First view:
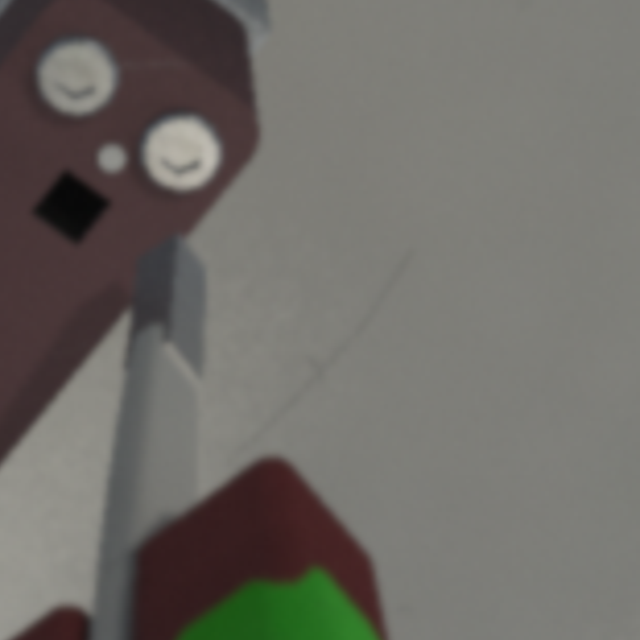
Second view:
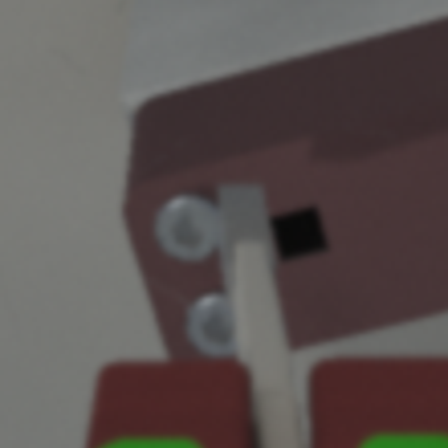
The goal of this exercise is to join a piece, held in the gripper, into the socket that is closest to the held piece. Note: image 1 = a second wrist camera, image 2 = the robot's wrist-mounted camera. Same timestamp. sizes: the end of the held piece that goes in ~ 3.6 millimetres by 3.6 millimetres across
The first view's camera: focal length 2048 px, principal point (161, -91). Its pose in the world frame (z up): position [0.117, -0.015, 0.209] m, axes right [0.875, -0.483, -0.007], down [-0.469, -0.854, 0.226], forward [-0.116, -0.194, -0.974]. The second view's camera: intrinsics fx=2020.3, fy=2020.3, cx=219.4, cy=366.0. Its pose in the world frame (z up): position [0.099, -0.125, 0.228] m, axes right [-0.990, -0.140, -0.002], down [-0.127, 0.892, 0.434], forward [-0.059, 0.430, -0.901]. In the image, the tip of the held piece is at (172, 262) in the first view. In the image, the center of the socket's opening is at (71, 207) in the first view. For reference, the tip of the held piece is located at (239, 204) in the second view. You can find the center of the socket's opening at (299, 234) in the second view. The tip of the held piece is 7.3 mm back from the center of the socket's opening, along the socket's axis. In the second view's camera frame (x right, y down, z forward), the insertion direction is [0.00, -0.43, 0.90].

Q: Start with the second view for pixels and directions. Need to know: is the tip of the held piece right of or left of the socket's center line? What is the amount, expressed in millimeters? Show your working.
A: Tip at (239, 204), socket at (299, 234)
Gap along the axis ≈ 7.3 mm
Pushed straight in, it lands at (238, 173)
Its miss has a component of 56.9 px left
Scale that way ≈ 11.6 px/mm
Offset = 56.9 / 11.6 = 4.9 mm
Answer: left, 4.9 mm
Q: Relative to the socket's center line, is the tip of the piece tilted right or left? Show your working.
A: Tip at (239, 204)
30 mm back along its center line: (262, 357)
If it were straight, that would be at (242, 361)
The difference has a component of 21.1 px right
At about 14.49 px/mm, that's 21.1 / 14.49 = 1.5 mm
Its back end leans asin(1.5 / 30) = 3° that way, so its tip points left
Answer: left
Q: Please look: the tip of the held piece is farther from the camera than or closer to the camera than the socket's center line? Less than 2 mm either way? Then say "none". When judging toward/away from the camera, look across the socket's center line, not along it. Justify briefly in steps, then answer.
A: The second view: tip at (239, 204), socket at (299, 234)
The first view: tip at (172, 262), socket at (71, 207)
Let g be the gap along the axis, d the offset away from the second view's camera, and s the offset to the right in the second view
s ≈ -4.9 mm
In the second view it looks -2.9 mm out along the axis: 0.38 g + 0.93 d + 0.03 s = -2.9
In the first view it looks 2.9 mm out along the axis: 0.37 g - 0.62 d + 0.69 s = 2.9
Solving: g = 7.1 mm, d = -5.9 mm
Answer: closer
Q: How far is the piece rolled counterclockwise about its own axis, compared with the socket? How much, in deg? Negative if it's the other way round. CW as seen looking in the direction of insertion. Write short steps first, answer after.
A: Across its tip, its midline runs from (217, 204) to (260, 204)
Matched to the socket, that would run from (218, 210) to (260, 198)
So it's rolled about 17° clockwise
Answer: -17
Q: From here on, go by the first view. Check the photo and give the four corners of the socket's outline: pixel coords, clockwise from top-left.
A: (65, 171), (109, 202), (76, 243), (33, 212)
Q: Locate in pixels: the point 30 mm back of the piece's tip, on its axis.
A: (154, 487)
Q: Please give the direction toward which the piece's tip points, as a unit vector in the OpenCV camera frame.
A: [0.04, -0.26, 0.96]
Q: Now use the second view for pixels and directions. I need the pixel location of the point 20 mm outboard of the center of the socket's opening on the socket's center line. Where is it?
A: (307, 330)
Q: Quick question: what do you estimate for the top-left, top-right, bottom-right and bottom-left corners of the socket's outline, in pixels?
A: (270, 219), (315, 207), (327, 249), (282, 260)
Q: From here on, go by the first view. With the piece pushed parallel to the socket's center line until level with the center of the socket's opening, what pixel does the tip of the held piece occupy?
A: (172, 224)
